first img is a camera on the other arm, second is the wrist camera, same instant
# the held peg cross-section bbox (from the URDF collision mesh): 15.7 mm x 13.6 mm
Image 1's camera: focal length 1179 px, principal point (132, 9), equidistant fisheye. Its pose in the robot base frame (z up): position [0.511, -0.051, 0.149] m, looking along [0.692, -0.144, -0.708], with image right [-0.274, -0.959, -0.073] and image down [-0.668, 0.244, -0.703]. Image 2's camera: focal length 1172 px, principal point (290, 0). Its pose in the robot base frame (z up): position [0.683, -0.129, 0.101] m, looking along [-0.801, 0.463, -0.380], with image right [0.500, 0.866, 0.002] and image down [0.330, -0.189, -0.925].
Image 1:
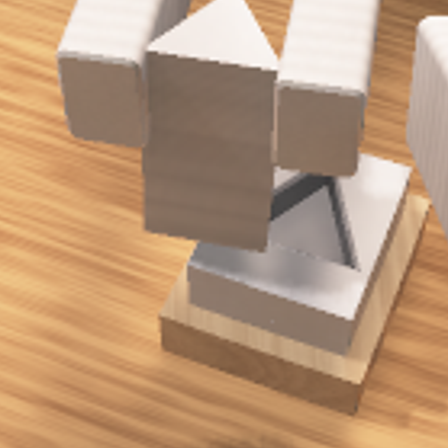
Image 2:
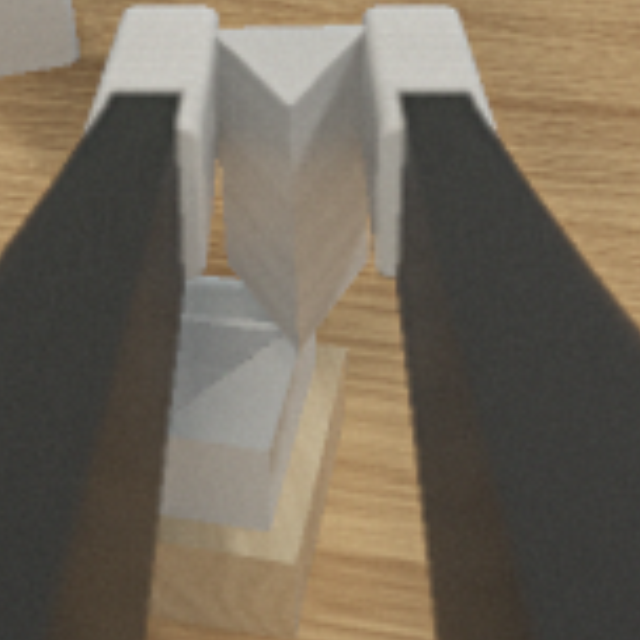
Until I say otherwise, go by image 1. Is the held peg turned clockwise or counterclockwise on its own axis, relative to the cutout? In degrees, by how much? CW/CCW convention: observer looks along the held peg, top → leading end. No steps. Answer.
Counterclockwise, 11 degrees
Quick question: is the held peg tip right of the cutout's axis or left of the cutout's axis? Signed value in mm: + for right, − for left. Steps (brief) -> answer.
Leading end at (211, 216), cutout at (303, 215)
Gap along the axis ≈ 3.8 mm
Pushed straight in, it lands at (212, 232)
Its miss has a component of 91.0 px left
Scale that way ≈ 7.66 px/mm
Offset = 91.0 / 7.66 = 11.9 mm
Answer: -11.9
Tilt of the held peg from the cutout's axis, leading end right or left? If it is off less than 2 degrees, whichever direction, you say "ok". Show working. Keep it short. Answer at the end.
Leading end at (211, 216)
30 mm back along its center line: (220, 37)
If it were straight, that would be at (205, 59)
The difference has a component of 13.9 px right
At about 9.16 px/mm, that's 13.9 / 9.16 = 1.5 mm
Its top leans asin(1.5 / 30) = 3° that way, so its leading end points left
Answer: Left
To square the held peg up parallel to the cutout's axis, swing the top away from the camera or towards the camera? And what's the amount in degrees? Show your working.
Leading end at (211, 216)
30 mm back along its center line: (220, 37)
If it were straight, that would be at (205, 59)
The difference has a component of 23.7 px away from the camera
At about 6.69 px/mm, that's 23.7 / 6.69 = 3.5 mm
Its top leans asin(3.5 / 30) = 7° that way, so its leading end points towards the camera
Answer: Towards, 7 degrees
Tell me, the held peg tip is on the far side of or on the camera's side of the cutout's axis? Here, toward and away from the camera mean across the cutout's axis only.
Camera's side
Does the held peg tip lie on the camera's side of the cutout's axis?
Yes
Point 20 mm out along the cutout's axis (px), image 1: (309, 119)
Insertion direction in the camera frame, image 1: [0.07, 0.70, 0.71]
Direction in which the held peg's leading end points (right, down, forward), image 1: [0.01, 0.78, 0.62]
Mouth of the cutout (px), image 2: (191, 348)
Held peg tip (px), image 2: (298, 290)
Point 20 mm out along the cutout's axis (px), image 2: (184, 184)
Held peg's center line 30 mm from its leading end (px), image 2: (289, 55)
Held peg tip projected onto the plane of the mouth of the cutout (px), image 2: (297, 319)
